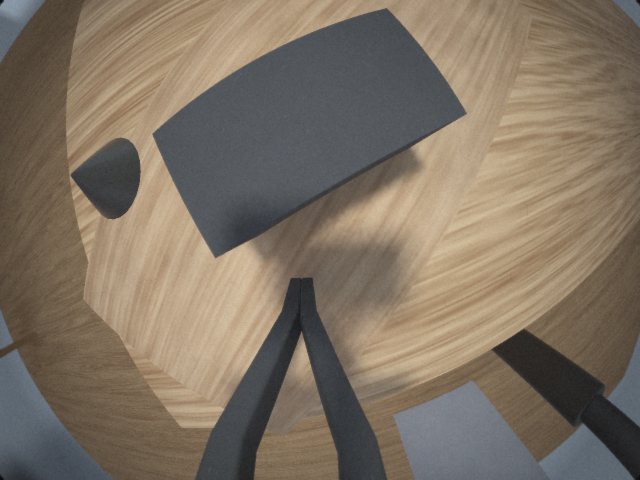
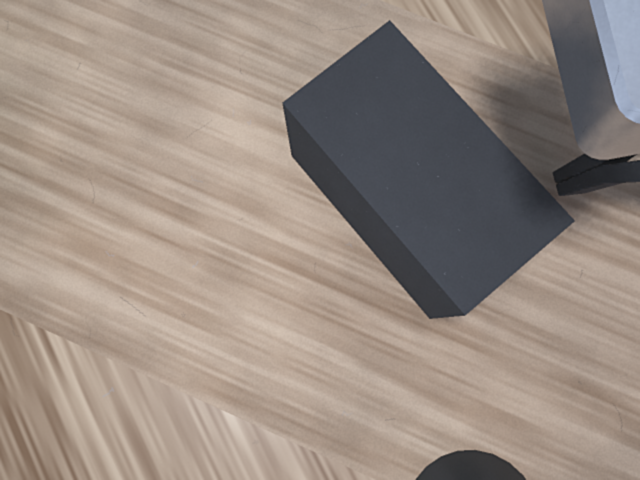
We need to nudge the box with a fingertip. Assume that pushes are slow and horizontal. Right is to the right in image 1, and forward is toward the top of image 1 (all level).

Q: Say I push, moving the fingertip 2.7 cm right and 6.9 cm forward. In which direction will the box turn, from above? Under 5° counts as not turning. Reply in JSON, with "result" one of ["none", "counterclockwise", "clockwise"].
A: {"result": "counterclockwise"}
